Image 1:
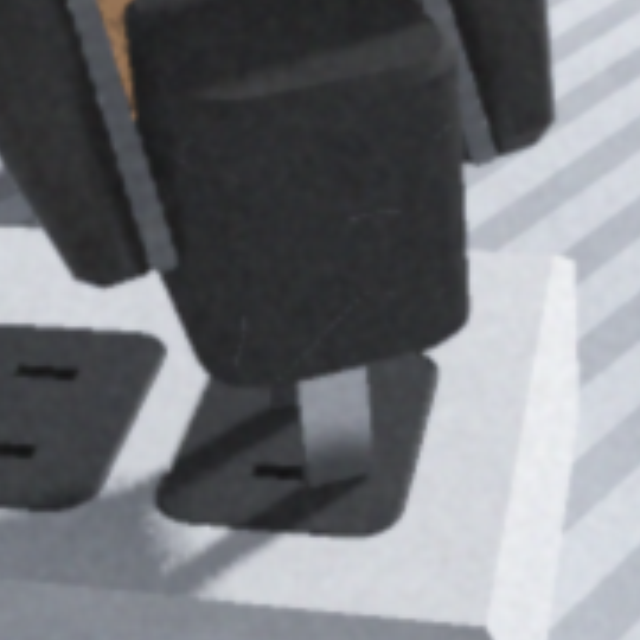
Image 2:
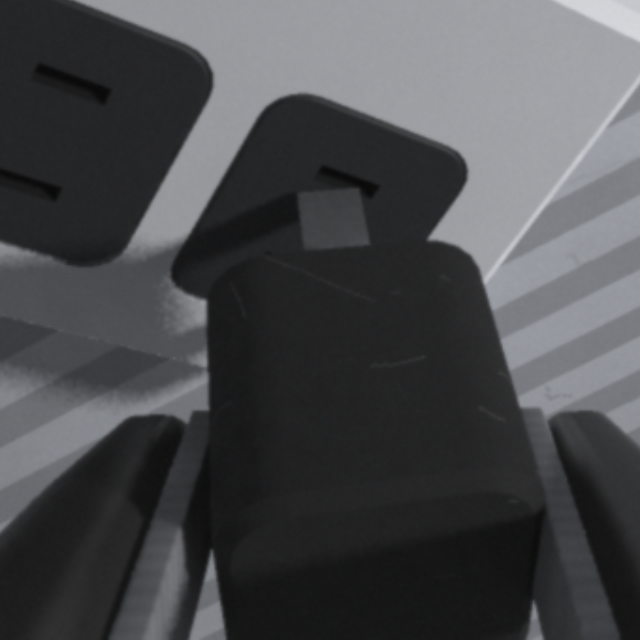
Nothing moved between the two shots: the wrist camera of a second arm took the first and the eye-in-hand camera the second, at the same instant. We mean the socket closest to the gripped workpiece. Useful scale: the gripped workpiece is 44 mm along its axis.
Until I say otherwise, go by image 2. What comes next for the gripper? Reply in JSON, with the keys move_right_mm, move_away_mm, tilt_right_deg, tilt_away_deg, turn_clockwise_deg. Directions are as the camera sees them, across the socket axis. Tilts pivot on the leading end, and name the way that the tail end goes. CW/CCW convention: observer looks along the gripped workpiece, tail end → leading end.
{"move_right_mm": -0.9, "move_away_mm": -2.0, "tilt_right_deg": 0, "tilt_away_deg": 0, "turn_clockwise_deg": 29}
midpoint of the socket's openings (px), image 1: [302, 430]
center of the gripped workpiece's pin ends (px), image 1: [319, 438]
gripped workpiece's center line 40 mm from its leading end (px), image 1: [286, 64]
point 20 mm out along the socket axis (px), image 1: [285, 253]
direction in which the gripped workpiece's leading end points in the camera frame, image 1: [0.08, 0.92, 0.39]
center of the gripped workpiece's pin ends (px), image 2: [330, 239]
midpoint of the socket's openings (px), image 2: [318, 225]
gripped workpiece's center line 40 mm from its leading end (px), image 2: [379, 561]
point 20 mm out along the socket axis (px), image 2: [337, 364]
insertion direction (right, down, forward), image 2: [-0.20, -0.62, 0.76]
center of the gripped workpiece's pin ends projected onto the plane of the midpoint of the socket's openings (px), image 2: [329, 238]
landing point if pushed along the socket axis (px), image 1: [319, 439]
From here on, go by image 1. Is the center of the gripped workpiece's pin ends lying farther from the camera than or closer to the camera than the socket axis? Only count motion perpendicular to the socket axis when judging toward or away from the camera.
closer
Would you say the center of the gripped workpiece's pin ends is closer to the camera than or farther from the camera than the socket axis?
closer
